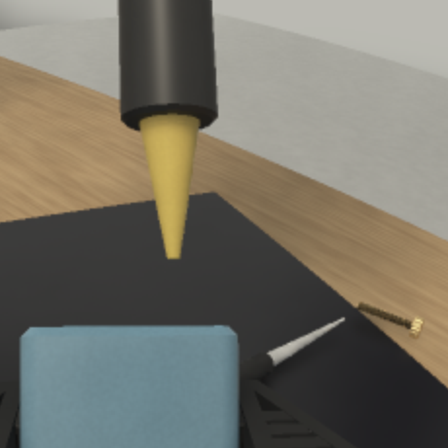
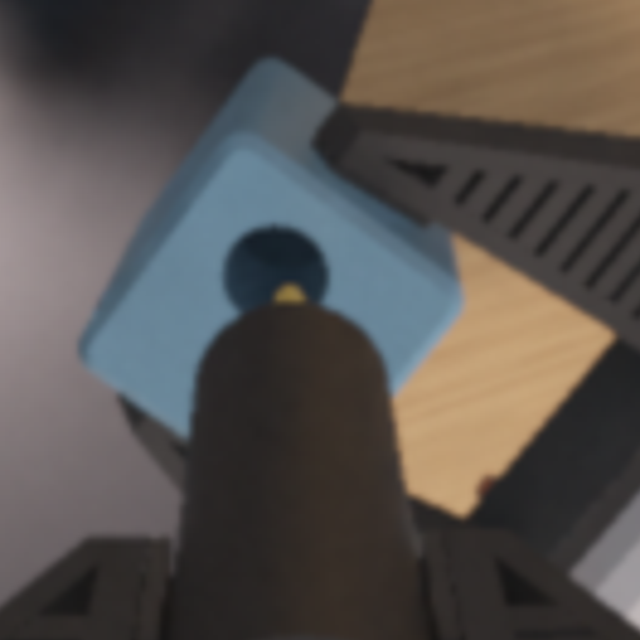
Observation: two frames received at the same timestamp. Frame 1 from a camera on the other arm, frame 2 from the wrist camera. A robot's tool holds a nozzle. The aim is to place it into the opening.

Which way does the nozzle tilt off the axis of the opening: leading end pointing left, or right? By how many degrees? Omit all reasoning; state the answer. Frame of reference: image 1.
right, 1 deg
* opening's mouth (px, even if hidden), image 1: (160, 332)
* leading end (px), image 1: (173, 258)
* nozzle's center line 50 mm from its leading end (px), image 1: (165, 13)
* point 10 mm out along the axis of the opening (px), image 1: (159, 280)
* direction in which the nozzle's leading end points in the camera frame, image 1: [0.02, 1.00, -0.03]
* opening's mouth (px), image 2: (275, 276)
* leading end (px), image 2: (289, 296)
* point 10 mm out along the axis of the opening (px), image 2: (270, 300)
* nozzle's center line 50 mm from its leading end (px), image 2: (294, 496)
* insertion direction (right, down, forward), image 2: [0.03, -0.30, 0.95]
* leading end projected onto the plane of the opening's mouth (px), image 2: (294, 263)
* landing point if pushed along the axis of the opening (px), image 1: (174, 332)
